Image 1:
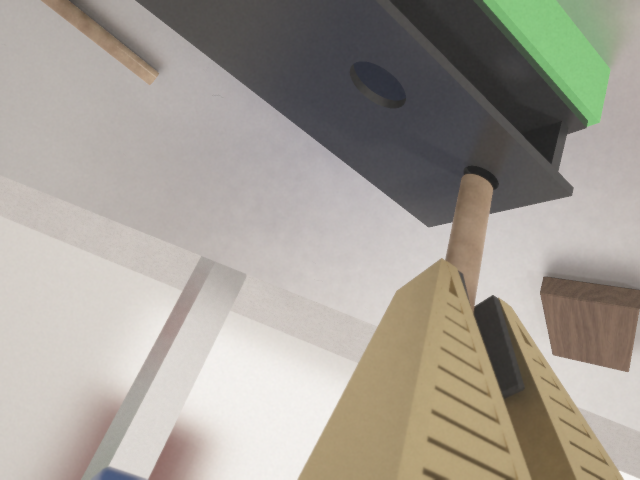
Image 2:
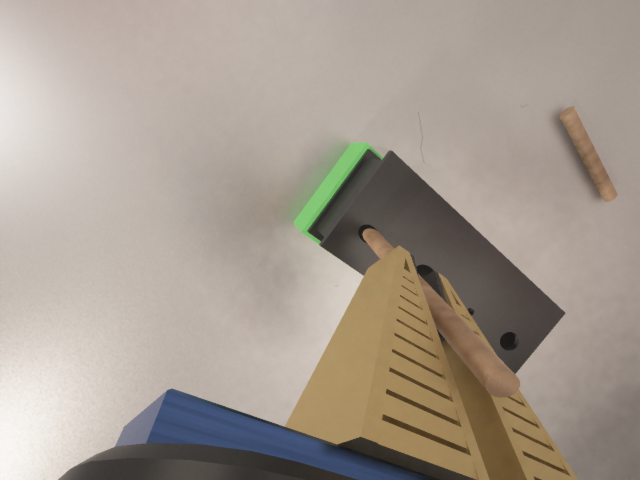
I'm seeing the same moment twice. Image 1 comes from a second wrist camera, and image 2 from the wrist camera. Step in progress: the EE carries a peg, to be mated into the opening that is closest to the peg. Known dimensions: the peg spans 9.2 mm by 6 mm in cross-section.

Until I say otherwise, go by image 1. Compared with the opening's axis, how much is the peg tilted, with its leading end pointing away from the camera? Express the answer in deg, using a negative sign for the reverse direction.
6
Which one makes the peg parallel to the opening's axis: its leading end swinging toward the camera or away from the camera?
Toward
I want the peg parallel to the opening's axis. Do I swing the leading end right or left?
Right
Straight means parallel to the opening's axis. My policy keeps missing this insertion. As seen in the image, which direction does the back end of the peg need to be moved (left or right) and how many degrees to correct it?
Left, 5 degrees
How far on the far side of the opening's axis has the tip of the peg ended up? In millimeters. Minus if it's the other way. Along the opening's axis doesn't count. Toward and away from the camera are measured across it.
0
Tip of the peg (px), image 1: [477, 185]
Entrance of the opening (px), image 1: [481, 178]
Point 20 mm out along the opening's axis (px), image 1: [459, 247]
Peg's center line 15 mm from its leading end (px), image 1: [468, 234]
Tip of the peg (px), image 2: [372, 236]
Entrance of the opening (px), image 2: [368, 234]
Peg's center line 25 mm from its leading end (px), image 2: [397, 265]
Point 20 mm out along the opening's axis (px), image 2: [392, 249]
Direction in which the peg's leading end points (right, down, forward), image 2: [-0.18, -0.38, 0.91]
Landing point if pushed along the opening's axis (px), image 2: [369, 235]
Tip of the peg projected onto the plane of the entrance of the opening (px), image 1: [479, 177]
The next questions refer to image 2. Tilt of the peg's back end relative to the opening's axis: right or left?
Left
